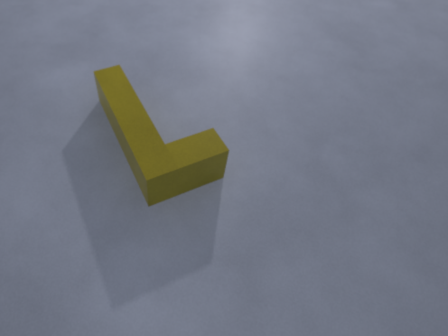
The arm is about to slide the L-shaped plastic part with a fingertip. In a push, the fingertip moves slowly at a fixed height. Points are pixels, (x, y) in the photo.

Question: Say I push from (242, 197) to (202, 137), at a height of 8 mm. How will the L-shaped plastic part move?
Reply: It slides, and turns counterclockwise by about 30° (seen from above).
